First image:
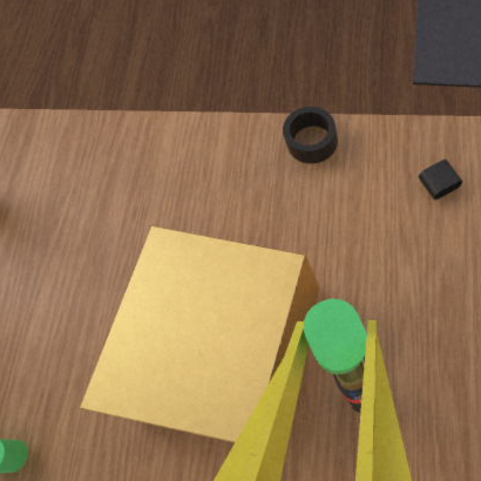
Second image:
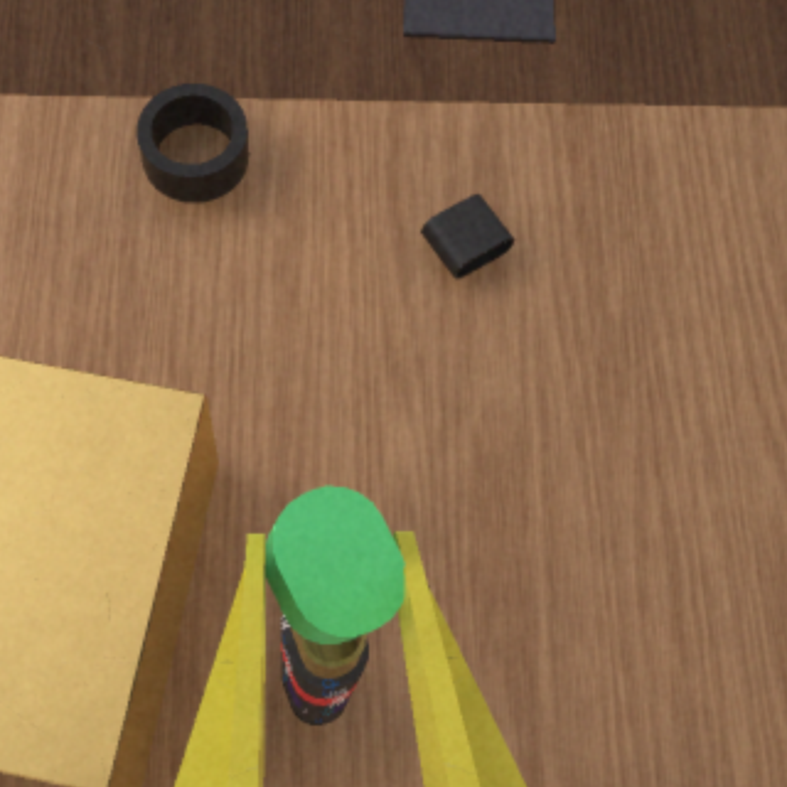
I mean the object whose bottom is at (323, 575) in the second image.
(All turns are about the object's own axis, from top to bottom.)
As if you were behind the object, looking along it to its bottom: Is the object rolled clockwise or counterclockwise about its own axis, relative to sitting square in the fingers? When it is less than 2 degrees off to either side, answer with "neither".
Counterclockwise
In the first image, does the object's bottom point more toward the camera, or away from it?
Away
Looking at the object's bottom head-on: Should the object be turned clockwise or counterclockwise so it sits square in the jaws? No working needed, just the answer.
Counterclockwise
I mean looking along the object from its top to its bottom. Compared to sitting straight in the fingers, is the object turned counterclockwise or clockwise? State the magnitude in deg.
Counterclockwise, 25 degrees
